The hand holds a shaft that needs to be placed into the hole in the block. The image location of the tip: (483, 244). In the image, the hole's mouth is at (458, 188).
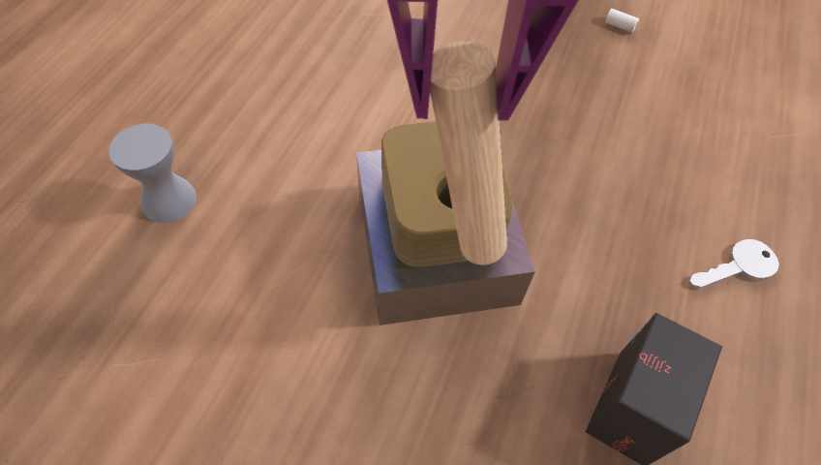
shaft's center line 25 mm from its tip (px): (478, 204)
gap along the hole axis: 3.4 mm
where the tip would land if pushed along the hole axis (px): (482, 249)
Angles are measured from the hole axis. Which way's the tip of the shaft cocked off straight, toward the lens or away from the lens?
Away
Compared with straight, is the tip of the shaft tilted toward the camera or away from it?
The tip is tilted 2.6° away from the camera.
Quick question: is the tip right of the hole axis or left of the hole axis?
right
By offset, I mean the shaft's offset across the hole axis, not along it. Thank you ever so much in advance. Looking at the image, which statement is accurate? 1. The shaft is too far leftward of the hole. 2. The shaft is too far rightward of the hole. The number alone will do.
2
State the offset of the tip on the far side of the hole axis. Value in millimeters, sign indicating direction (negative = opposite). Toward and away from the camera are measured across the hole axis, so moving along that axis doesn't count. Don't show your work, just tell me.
-24.6
